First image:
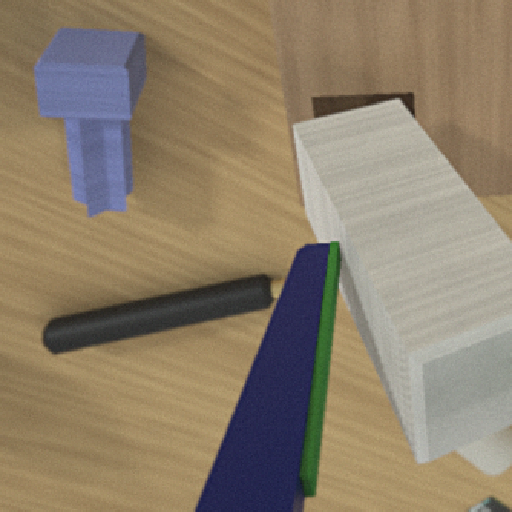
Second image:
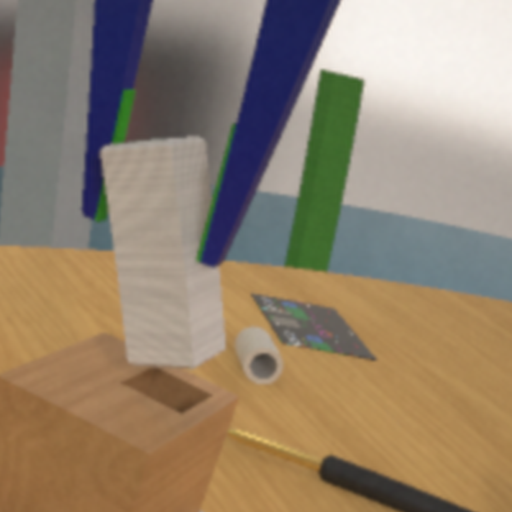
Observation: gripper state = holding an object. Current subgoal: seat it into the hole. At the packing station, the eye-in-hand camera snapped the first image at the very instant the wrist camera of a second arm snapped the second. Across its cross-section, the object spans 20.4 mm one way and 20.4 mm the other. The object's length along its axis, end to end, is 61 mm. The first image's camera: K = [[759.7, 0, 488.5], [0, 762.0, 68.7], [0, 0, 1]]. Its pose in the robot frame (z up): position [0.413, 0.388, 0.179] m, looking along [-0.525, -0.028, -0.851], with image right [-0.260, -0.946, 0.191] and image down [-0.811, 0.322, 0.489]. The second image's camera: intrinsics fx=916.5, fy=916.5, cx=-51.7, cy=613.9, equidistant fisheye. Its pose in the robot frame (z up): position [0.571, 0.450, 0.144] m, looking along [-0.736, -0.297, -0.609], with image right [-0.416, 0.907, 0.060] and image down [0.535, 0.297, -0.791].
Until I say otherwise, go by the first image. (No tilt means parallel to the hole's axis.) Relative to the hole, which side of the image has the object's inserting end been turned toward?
Left

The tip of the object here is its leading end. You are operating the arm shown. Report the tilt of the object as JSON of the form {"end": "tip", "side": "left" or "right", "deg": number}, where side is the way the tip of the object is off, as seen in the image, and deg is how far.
{"end": "tip", "side": "left", "deg": 20.6}

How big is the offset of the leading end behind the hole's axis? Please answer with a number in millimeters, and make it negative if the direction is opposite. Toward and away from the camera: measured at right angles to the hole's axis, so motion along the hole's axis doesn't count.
-4.0

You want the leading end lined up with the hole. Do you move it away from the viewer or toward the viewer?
Away

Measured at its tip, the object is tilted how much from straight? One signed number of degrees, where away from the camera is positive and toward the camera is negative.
+6.1°

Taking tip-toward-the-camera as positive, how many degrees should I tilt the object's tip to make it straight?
6.1 degrees

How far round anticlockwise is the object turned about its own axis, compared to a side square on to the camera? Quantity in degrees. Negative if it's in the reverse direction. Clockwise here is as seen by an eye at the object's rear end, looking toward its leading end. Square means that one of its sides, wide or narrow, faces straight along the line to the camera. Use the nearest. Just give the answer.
-19.9
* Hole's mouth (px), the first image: (366, 136)
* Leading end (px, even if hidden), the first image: (350, 153)
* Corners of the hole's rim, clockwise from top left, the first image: (311, 96), (414, 92), (418, 173), (322, 178)
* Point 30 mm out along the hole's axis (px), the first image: (358, 234)
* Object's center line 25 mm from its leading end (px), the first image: (394, 228)
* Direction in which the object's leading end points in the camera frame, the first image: [-0.44, -0.41, 0.80]
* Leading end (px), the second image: (177, 358)
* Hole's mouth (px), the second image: (167, 388)
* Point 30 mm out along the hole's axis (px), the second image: (194, 294)
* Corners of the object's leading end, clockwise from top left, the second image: (134, 365), (164, 349), (220, 352), (192, 369)
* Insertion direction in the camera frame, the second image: [-0.14, 0.74, 0.66]
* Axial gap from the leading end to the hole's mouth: 12.0 mm
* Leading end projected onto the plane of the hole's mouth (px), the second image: (166, 396)
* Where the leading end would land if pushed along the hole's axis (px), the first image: (354, 119)

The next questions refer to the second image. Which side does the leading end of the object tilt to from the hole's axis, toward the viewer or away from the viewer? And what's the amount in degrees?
6.0° toward

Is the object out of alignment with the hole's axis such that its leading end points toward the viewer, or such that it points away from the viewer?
Toward
